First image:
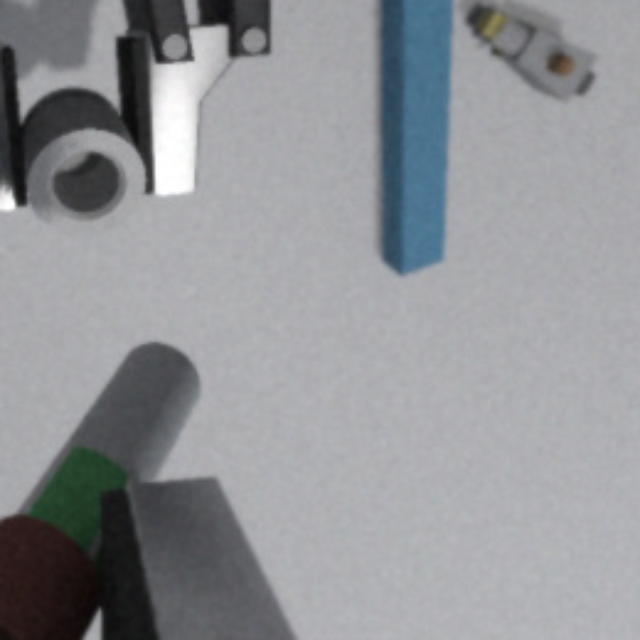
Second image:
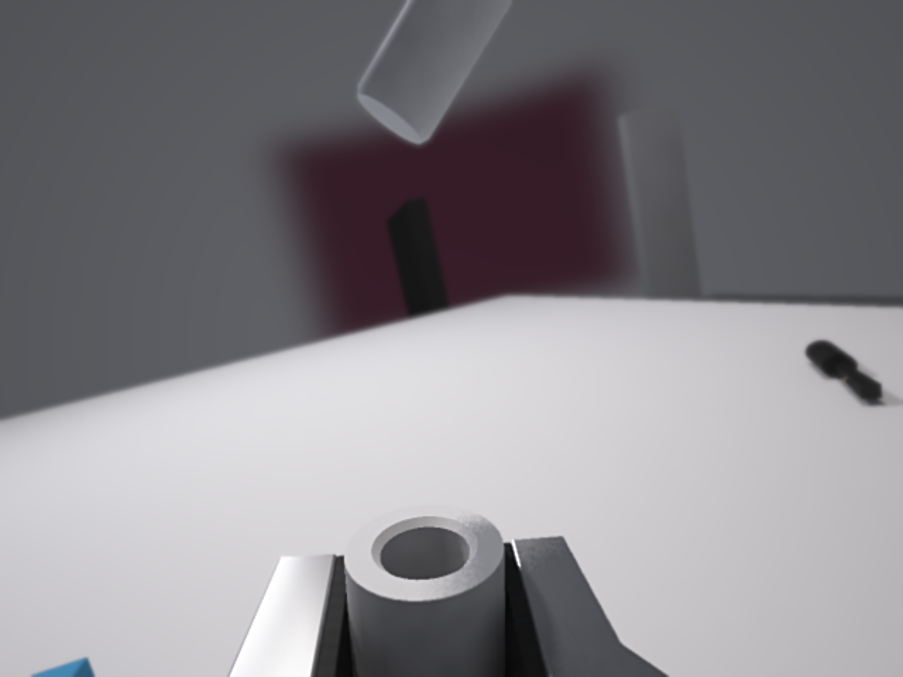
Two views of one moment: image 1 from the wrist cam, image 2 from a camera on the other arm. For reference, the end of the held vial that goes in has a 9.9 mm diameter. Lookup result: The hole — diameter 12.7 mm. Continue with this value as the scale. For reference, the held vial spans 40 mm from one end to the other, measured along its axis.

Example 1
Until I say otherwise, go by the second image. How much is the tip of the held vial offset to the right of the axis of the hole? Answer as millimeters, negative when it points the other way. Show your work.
Tip at (390, 120), hole at (424, 544)
Gap along the axis ≈ 55.8 mm
Pushed straight in, it lands at (411, 551)
Its miss has a component of 13.9 px to the left
Scale that way ≈ 7.24 px/mm
Offset = 13.9 / 7.24 = 1.9 mm
=> -1.9
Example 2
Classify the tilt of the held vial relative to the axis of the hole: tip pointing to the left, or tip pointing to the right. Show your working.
Tip at (390, 120)
10 mm back along its center line: (435, 45)
If it were straight, that would be at (385, 28)
The difference has a component of 48.9 px to the right
At about 8.65 px/mm, that's 48.9 / 8.65 = 5.7 mm
Its back end leans asin(5.7 / 10) = 35° that way, so its tip points to the left
=> left
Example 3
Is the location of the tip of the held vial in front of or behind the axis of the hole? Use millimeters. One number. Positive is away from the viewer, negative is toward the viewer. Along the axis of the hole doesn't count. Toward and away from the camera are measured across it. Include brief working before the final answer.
The second image: tip at (390, 120), hole at (424, 544)
The first image: tip at (164, 373), hole at (87, 185)
Let g be the gap along the axis, d the offset away from the second image's camera, and s the offset to the right in the second image
s ≈ -1.9 mm
In the second image it looks 46.2 mm out along the axis: 0.84 g + 0.54 d + 0.01 s = 46.2
In the first image it looks 24.7 mm out along the axis: 0.46 g + 0.87 d - 0.19 s = 24.7
Solving: g = 56.1 mm, d = -1.7 mm
=> -1.7
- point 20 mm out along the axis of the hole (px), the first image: (103, 238)
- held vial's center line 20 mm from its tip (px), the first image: (92, 492)
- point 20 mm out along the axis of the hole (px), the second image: (418, 407)
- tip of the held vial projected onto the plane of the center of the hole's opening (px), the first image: (97, 177)
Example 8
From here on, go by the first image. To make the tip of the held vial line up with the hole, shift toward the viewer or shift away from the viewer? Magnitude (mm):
0.9 mm away
